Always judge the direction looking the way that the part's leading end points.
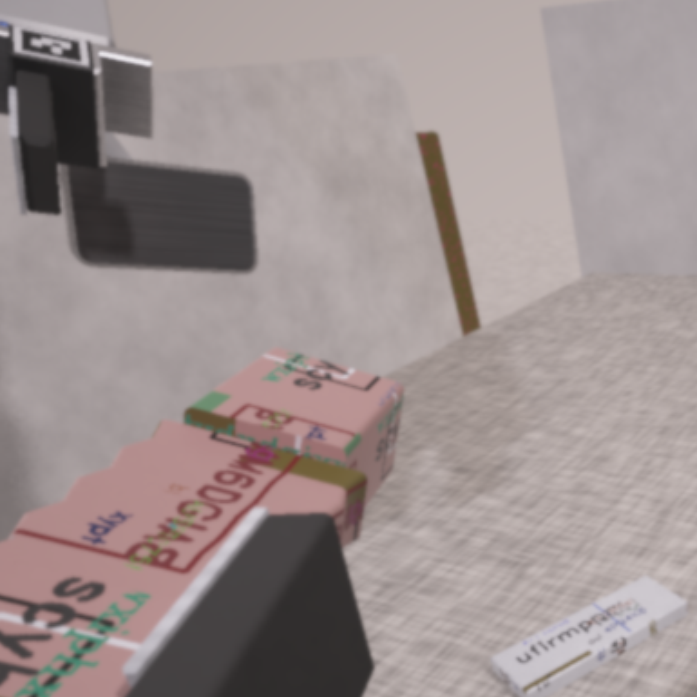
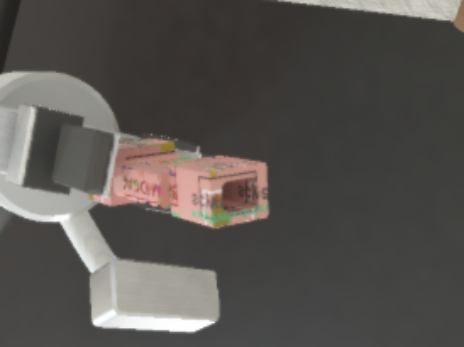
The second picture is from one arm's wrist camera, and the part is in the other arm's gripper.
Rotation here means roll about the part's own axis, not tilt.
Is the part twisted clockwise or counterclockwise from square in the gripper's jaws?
Clockwise
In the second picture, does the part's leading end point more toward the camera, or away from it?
Toward
